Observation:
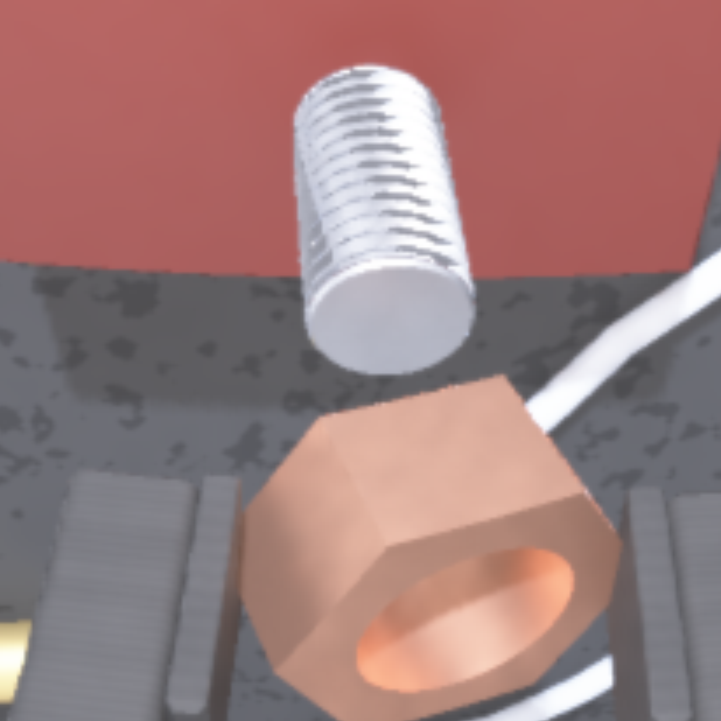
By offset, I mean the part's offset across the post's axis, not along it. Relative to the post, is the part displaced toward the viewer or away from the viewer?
Toward the viewer
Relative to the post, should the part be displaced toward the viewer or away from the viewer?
Away from the viewer
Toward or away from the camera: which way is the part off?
Toward the camera
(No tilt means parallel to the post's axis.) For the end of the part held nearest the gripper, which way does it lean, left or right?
right
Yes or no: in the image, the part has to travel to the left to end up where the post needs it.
No
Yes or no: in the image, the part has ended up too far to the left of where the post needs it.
Yes
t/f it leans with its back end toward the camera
false
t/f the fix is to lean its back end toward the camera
true
